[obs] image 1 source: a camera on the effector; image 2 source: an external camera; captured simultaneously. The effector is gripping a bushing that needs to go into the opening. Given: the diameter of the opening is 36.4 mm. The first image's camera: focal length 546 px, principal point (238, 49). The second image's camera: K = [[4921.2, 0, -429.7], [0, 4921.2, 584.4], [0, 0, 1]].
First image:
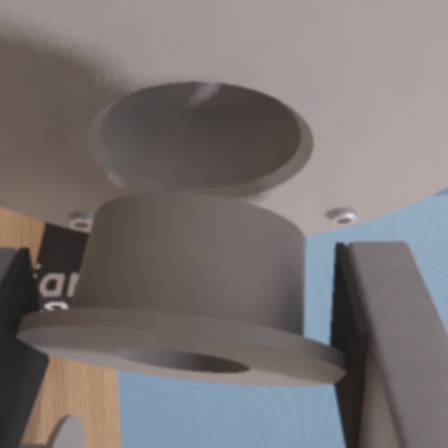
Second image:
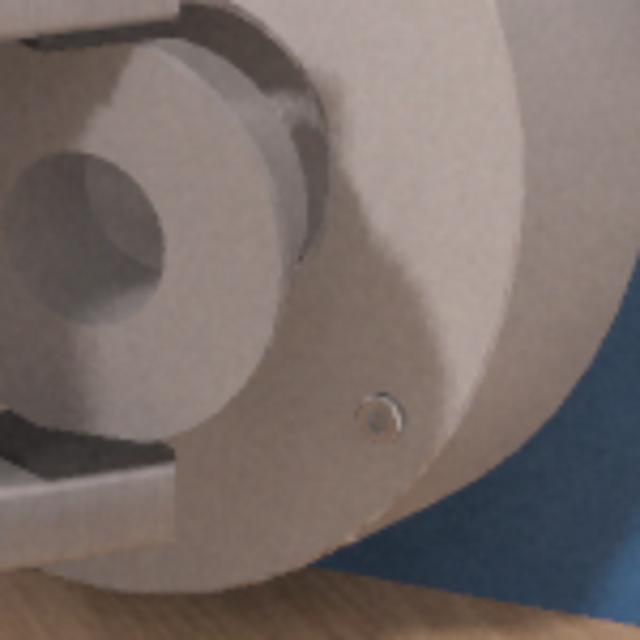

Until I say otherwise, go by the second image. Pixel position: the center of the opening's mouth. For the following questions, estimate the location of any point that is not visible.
(185, 159)
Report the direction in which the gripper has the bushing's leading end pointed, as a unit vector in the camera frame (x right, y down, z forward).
[0.56, -0.36, 0.75]
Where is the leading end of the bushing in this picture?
(164, 187)
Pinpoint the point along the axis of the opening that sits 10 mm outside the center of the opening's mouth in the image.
(139, 175)
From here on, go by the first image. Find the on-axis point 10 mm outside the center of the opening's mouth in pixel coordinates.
(199, 202)
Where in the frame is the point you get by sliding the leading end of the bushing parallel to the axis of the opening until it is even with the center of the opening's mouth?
(202, 165)
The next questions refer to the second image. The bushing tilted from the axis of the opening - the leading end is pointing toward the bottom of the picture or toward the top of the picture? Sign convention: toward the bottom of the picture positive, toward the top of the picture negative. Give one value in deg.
-7
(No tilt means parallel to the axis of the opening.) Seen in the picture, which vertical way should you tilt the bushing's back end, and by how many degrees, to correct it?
Up, 7°
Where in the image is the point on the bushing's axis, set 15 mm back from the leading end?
(101, 227)
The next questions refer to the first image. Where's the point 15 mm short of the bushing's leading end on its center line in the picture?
(186, 330)
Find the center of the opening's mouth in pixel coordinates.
(201, 150)
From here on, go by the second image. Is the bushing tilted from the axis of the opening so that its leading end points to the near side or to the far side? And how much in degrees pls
Far side, 1°
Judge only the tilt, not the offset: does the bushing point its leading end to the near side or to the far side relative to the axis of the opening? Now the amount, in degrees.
Far side, 1°
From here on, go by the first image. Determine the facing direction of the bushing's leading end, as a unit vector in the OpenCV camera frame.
[0.09, -0.79, 0.60]
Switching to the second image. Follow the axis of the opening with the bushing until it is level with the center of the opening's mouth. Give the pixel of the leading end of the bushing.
(224, 165)
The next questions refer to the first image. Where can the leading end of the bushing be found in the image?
(199, 234)
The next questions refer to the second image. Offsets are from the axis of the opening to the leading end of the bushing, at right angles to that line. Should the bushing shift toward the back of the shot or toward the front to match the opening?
Toward the back
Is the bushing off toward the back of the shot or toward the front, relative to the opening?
Toward the front
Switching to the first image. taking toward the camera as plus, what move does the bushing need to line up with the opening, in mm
+5 mm
